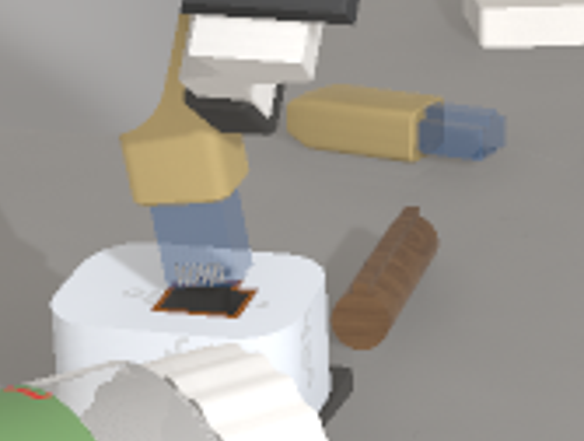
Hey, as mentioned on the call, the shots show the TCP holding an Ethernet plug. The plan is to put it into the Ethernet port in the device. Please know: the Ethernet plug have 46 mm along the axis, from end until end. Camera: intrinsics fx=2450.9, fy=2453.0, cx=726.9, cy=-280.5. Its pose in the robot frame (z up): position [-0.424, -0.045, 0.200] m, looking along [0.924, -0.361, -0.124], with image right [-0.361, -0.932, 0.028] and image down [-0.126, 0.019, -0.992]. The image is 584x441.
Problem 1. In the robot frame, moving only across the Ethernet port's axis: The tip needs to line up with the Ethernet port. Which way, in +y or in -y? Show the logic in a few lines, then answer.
Move right ≈ -1.1 mm, along [-0.14, -0.99, 0.06]
Move away from the camera ≈ -2.9 mm, along [0.98, -0.13, 0.14]
y: -1.1 × -0.99 + -2.9 × -0.13 = 1.5 mm
So: +y

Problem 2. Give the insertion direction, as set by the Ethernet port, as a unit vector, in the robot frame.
[0.13, -0.07, -0.99]

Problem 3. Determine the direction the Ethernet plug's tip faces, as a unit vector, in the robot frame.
[0.06, -0.20, -0.98]

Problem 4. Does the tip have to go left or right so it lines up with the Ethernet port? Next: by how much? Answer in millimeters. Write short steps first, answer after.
Tip at [210, 277], Ethernet port at [204, 300]
Gap along the axis ≈ 2.2 mm
Pushed straight in, it lands at [211, 290]
Its miss has a component of 7.3 px right
Scale that way ≈ 6.67 px/mm
Offset = 7.3 / 6.67 = 1.1 mm
So: left, 1.1 mm

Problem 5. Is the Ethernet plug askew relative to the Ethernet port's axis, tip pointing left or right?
right

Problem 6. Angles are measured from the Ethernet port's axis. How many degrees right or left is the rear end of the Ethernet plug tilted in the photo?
8° left.

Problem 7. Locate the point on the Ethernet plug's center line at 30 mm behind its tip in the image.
[173, 98]

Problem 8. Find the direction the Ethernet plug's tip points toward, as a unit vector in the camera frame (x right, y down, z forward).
[0.14, 0.96, 0.25]

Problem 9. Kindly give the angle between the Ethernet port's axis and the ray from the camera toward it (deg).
62°

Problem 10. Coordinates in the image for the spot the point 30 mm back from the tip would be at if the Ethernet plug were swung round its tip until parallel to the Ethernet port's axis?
[200, 97]

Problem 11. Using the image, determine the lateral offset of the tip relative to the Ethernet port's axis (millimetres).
3.1 mm
